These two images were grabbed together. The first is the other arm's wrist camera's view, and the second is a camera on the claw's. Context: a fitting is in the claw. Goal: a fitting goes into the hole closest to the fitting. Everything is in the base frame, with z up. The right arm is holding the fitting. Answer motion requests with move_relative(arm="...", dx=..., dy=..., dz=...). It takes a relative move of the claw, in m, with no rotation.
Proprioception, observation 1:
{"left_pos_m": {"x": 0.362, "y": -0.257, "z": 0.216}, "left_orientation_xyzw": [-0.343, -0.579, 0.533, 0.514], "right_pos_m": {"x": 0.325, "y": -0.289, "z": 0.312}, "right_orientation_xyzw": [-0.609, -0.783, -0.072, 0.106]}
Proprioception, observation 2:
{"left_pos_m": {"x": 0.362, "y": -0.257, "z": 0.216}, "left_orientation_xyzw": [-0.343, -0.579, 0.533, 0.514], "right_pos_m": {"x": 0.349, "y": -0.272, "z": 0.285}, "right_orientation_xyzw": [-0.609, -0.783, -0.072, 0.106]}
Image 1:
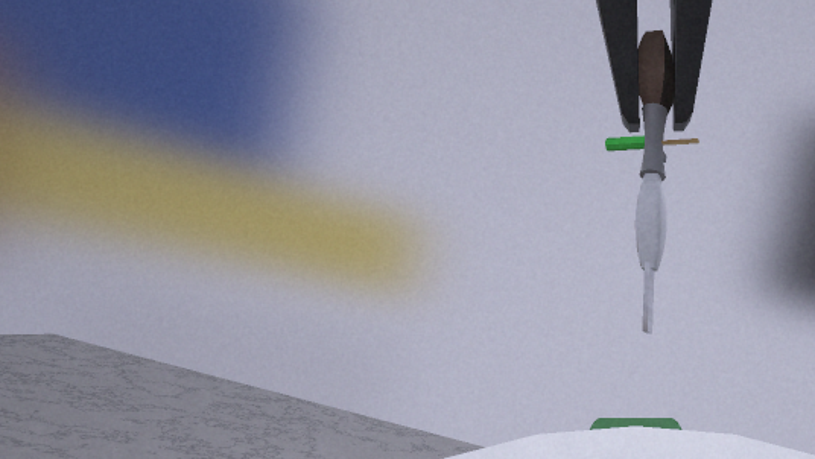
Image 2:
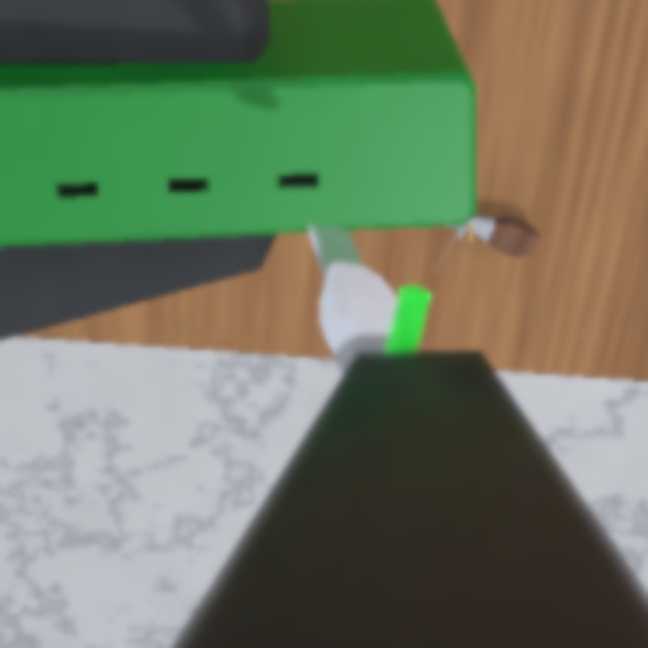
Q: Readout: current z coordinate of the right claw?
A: 0.285
